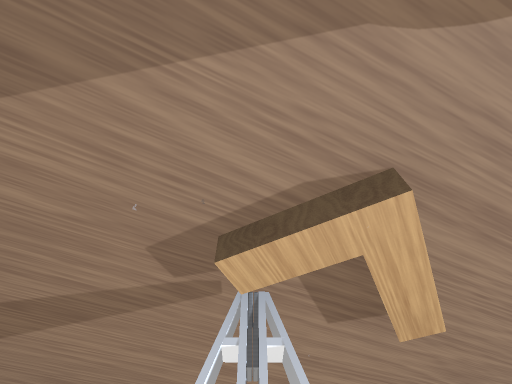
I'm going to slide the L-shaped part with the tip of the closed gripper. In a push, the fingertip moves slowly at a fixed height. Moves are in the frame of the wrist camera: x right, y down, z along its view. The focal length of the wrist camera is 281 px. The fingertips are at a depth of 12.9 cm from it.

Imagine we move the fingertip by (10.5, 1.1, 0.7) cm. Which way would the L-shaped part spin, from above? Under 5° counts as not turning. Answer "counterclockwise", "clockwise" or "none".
counterclockwise

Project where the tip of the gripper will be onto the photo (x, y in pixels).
(469, 314)

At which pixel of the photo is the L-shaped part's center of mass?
(358, 260)
